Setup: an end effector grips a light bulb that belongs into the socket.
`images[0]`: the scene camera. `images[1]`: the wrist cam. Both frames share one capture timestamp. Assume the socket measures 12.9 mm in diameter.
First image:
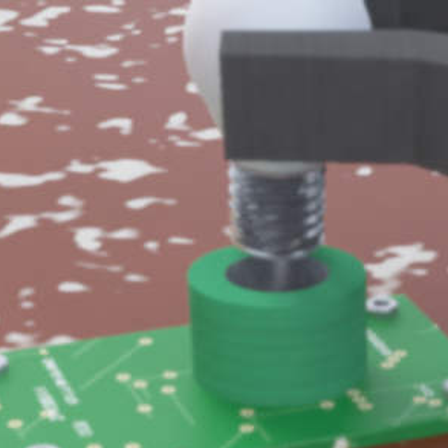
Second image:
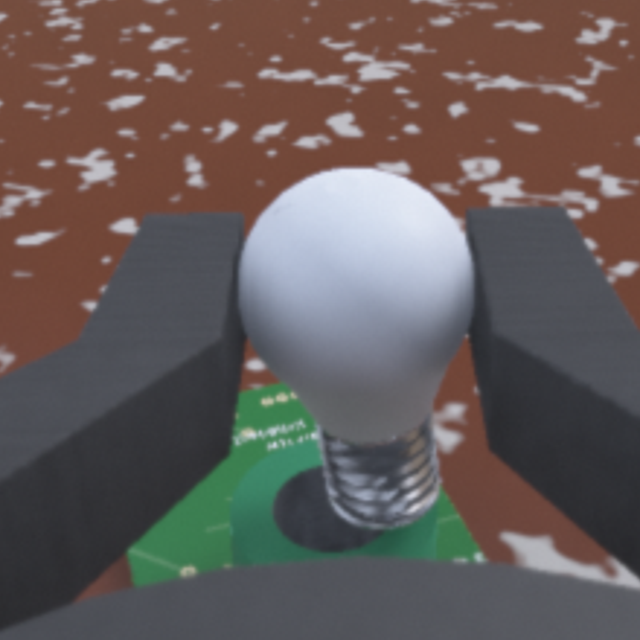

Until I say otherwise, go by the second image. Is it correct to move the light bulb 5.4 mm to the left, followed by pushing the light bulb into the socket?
Not yet. Swing the light bulb's upper end 6° to the right and 2° away from the viewer, pivoting on its leading end. Then make that move, and push it straight in.
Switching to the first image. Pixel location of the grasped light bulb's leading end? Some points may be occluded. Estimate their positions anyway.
(277, 240)
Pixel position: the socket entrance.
(277, 272)
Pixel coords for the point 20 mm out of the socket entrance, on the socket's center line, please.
(271, 114)
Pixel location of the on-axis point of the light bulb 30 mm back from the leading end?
(279, 9)
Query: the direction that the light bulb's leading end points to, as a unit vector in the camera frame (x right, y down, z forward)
[-0.09, 0.82, 0.56]
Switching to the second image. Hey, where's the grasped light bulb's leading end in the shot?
(384, 489)
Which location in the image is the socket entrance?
(333, 506)
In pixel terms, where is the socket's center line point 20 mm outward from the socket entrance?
(328, 348)
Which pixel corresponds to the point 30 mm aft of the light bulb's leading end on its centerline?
(350, 248)
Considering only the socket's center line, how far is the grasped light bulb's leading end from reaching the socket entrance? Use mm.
2.1 mm
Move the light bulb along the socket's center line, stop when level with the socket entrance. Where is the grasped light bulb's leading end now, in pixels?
(384, 505)
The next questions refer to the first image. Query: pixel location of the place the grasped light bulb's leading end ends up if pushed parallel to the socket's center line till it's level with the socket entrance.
(277, 256)
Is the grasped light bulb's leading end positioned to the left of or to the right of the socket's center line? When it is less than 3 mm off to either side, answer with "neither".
neither
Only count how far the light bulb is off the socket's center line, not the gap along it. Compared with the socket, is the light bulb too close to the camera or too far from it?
Too far
